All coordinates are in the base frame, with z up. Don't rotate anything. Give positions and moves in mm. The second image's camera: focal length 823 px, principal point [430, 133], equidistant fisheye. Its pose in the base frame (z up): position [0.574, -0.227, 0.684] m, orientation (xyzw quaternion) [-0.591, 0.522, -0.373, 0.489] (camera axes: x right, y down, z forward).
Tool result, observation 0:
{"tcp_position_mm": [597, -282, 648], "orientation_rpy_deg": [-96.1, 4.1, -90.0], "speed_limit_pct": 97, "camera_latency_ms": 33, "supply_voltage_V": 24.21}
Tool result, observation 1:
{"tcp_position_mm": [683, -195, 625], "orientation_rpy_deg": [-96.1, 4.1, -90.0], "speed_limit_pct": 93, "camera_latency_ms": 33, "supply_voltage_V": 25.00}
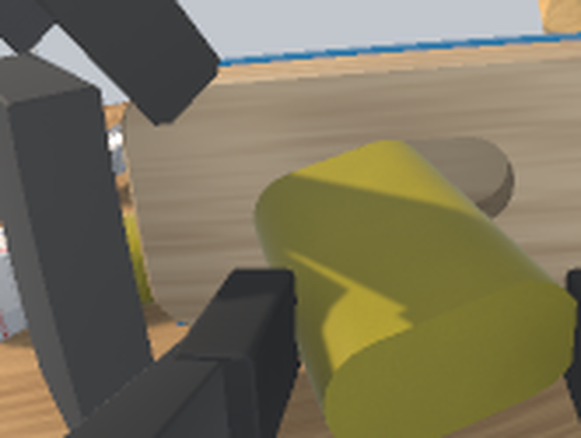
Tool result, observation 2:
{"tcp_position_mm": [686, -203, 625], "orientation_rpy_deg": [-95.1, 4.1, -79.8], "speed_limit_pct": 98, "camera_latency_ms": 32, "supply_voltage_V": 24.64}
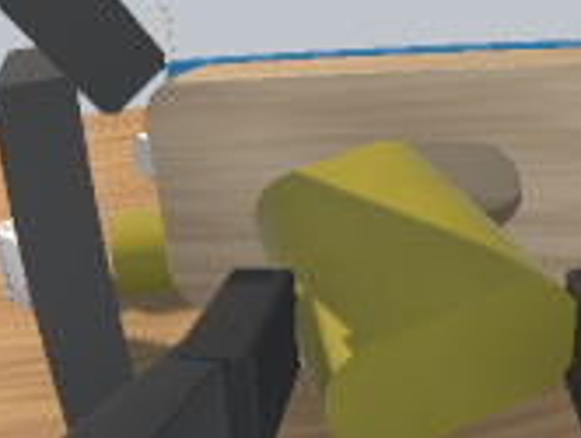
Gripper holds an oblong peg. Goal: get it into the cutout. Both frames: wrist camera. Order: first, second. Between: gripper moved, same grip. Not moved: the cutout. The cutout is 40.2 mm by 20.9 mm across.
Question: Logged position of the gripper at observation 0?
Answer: [597, -282, 648]
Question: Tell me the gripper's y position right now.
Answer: -203 mm
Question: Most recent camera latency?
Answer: 32 ms
